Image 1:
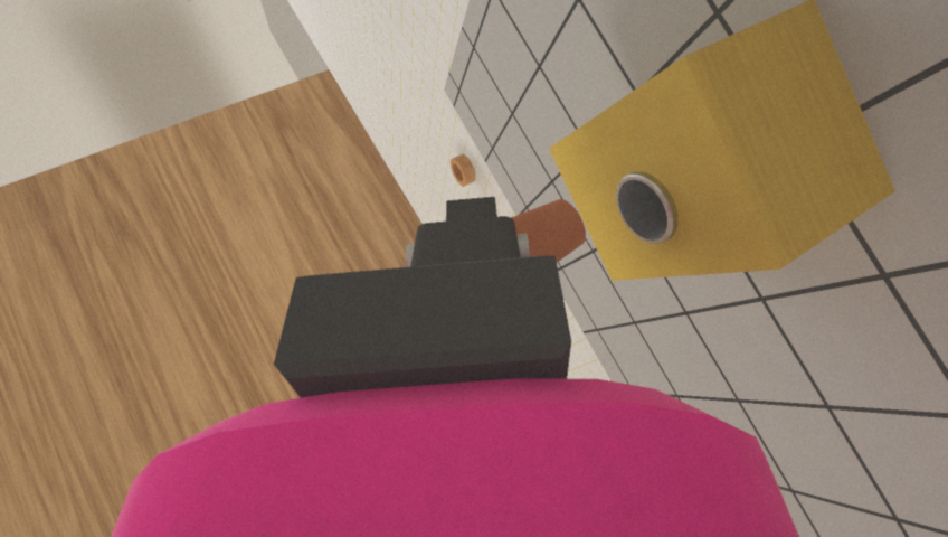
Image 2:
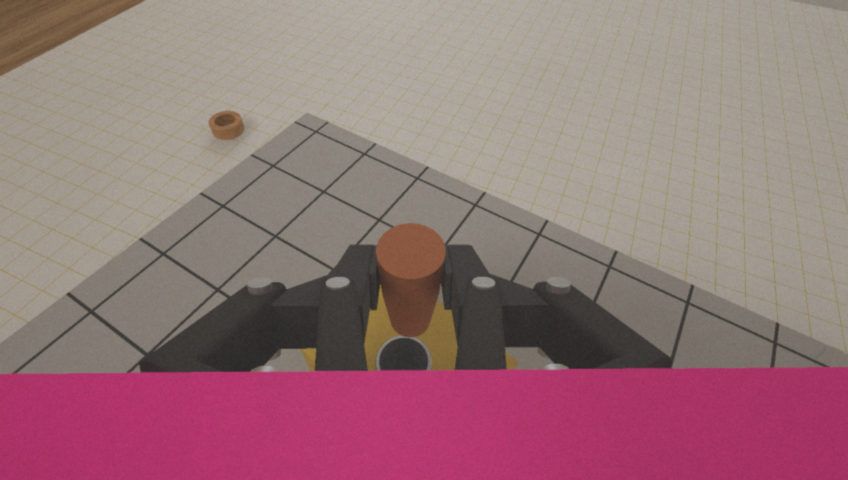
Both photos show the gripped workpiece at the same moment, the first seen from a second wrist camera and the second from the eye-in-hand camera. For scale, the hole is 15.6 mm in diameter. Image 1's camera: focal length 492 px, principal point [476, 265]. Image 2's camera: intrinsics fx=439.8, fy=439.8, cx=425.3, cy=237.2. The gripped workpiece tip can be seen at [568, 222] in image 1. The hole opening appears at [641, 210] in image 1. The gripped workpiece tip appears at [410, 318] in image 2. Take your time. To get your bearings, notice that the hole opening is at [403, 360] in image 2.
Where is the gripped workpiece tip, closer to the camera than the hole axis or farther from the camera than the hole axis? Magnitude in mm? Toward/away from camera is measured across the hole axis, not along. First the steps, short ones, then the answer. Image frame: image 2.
Image 2: leading end at [410, 318], hole at [403, 360]
Image 1: leading end at [568, 222], hole at [641, 210]
Let g be the gap along the axis, d the offset away from image 2's camera, and s the offset to the right in image 2
s ≈ 2.2 mm
In image 2 it looks 11.7 mm out along the axis: 0.38 g + 0.92 d - 0.02 s = 11.7
In image 1 it looks 14.9 mm out along the axis: 0.81 g + 0.33 d - 0.49 s = 14.9
Solving: g = 17.5 mm, d = 5.6 mm
So: 5.6 mm farther

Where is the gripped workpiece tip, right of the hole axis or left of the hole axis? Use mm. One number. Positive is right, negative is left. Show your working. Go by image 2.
Leading end at [410, 318], hole at [403, 360]
Gap along the axis ≈ 17.6 mm
Pushed straight in, it lands at [410, 344]
Its miss has a component of 6.8 px right
Scale that way ≈ 3.13 px/mm
Offset = 6.8 / 3.13 = 2.2 mm
So: 2.2
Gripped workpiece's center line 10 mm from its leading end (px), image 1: [533, 241]
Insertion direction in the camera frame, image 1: [0.84, -0.45, 0.29]
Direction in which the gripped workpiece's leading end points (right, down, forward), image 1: [0.84, -0.45, 0.29]
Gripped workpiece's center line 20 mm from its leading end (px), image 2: [410, 282]
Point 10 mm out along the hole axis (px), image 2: [403, 347]
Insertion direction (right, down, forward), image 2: [-0.03, 0.62, 0.79]
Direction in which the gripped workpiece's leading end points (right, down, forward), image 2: [-0.03, 0.62, 0.79]
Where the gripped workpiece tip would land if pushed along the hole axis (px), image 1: [626, 191]

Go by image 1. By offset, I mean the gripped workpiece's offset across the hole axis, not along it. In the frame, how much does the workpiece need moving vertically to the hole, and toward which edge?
5.6 mm, toward the bottom edge
